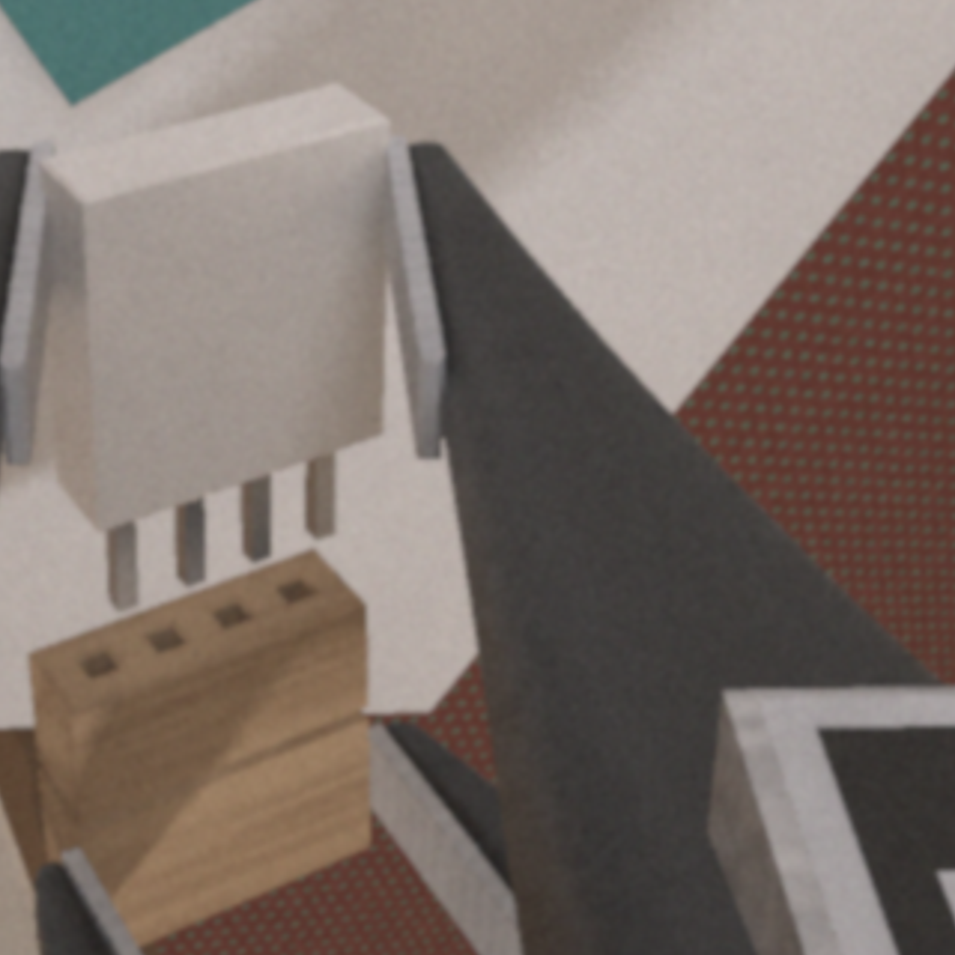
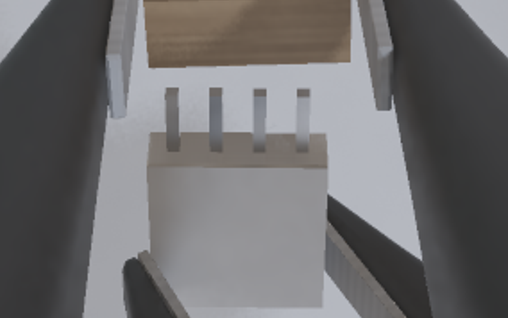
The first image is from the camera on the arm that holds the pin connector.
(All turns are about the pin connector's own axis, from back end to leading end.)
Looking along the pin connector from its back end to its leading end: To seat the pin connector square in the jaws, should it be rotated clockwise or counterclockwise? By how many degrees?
28.9° clockwise
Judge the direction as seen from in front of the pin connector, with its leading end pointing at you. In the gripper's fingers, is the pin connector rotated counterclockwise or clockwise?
clockwise
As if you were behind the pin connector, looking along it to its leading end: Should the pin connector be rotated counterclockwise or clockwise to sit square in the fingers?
clockwise
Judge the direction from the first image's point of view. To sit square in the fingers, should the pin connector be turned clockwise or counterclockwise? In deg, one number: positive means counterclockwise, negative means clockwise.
-28.9
